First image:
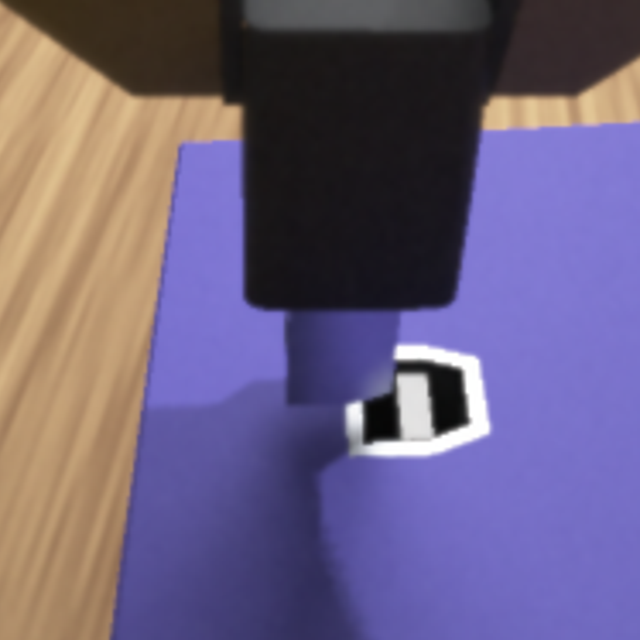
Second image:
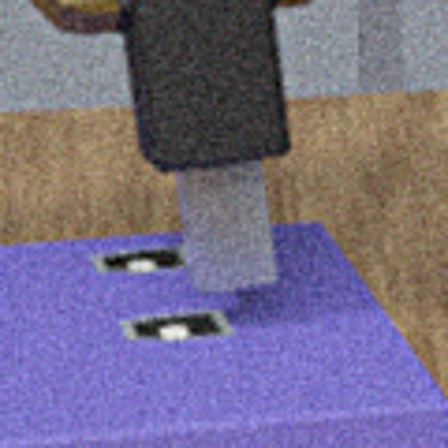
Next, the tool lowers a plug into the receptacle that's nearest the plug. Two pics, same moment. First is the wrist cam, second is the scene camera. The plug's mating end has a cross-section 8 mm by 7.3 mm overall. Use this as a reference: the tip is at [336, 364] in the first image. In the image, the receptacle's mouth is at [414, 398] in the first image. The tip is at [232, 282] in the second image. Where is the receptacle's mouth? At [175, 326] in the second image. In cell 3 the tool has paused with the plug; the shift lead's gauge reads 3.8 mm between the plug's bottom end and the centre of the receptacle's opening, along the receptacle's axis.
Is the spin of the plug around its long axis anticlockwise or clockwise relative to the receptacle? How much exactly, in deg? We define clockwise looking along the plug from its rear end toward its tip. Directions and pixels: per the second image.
anticlockwise, 1°
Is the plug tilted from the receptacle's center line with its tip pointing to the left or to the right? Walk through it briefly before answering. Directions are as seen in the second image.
Tip at [232, 282]
20 mm back along its center line: [203, 69]
If it were straight, that would be at [218, 69]
The difference has a component of 15.0 px to the left
At about 10.91 px/mm, that's 15.0 / 10.91 = 1.4 mm
Its rear end leans asin(1.4 / 20) = 4° that way, so its tip points to the right
Answer: right
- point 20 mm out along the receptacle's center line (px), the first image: [422, 180]
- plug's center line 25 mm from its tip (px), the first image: [356, 74]
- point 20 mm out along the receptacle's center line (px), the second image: [160, 114]
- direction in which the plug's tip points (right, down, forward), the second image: [0.11, 0.94, 0.32]
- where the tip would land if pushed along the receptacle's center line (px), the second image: [235, 322]
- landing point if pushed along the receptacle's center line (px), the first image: [337, 400]
